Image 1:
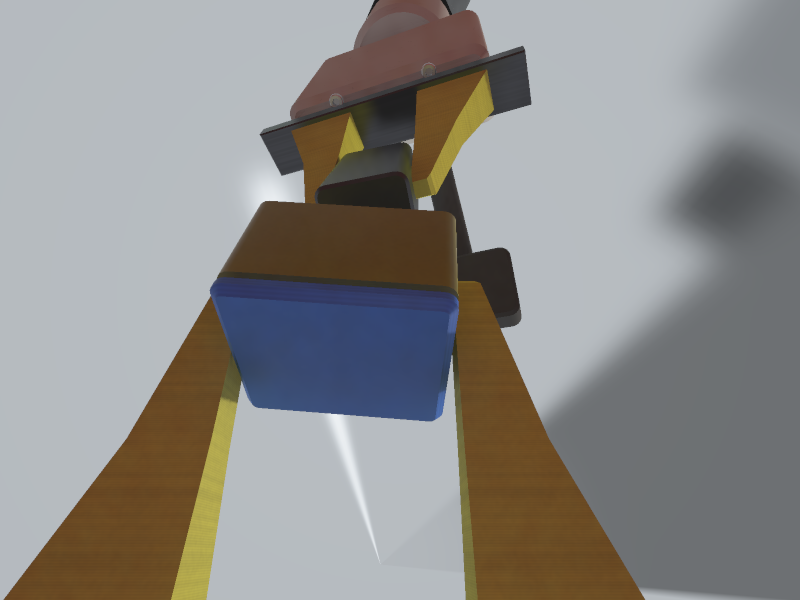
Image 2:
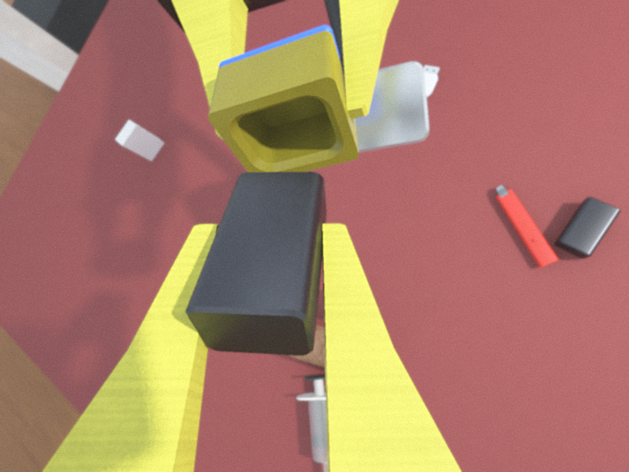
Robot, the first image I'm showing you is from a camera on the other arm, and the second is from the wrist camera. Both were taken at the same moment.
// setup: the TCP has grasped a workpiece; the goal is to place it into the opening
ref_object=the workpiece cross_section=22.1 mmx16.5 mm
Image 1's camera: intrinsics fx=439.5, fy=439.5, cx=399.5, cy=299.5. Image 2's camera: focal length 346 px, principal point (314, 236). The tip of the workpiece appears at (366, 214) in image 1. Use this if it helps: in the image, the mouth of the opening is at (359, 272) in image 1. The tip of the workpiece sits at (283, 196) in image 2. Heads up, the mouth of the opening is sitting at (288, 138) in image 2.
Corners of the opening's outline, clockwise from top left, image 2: (230, 124), (319, 97), (340, 151), (263, 170)
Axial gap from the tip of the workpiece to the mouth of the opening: 20 mm
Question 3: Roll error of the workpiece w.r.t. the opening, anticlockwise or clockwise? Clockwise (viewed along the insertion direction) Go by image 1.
Clockwise
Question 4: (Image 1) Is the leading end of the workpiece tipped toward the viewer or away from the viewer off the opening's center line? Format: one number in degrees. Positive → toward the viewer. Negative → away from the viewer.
13.7
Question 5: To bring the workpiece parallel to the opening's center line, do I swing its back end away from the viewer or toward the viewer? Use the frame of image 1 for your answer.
Toward
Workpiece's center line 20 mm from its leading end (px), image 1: (374, 191)
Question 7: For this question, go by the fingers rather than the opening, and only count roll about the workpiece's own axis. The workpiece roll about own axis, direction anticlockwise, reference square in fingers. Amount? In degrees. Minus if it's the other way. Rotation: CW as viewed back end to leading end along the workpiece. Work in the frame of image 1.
4.8
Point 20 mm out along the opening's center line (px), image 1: (371, 218)
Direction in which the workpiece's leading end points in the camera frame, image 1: [-0.04, 0.48, -0.87]
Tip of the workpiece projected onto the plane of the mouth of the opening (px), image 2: (286, 142)
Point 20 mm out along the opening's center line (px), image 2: (286, 193)
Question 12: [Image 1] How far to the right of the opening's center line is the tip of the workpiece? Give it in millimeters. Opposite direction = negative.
-1
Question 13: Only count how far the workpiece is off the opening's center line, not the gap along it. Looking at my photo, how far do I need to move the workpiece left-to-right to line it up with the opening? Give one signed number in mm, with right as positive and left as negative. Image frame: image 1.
+1 mm
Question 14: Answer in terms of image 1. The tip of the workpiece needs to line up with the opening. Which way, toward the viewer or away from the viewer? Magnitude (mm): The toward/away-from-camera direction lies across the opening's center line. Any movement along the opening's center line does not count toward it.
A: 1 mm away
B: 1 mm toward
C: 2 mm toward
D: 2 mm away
A
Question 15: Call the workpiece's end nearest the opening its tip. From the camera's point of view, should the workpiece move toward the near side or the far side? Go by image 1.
Toward the far side.
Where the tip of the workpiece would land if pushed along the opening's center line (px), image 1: (353, 267)
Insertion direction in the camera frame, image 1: [-0.08, 0.67, -0.73]
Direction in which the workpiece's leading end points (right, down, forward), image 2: [0.09, -0.73, 0.68]
